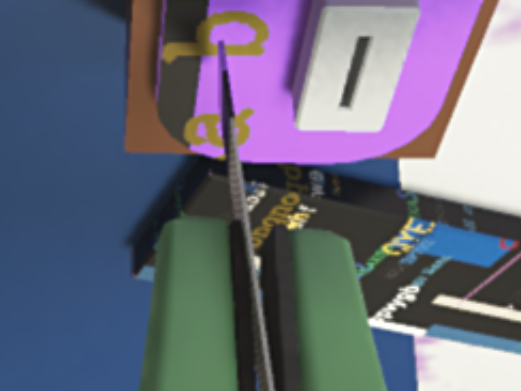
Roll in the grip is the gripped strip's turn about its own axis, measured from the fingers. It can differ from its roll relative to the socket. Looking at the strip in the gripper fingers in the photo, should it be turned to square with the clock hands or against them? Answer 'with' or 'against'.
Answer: with
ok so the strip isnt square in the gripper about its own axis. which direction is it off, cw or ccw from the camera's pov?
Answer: ccw
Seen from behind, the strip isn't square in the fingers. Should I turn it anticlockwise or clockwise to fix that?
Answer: clockwise
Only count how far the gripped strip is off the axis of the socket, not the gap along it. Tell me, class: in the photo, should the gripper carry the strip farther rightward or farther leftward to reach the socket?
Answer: It should carry it farther rightward.
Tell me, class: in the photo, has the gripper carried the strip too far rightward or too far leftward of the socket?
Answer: It has carried it too far leftward.
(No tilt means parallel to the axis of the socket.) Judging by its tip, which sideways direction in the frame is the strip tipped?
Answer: Left
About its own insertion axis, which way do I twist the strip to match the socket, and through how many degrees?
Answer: Clockwise, through 6 degrees.
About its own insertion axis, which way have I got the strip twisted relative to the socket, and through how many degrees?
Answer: Counterclockwise, through 6 degrees.
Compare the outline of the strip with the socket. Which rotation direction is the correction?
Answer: Clockwise
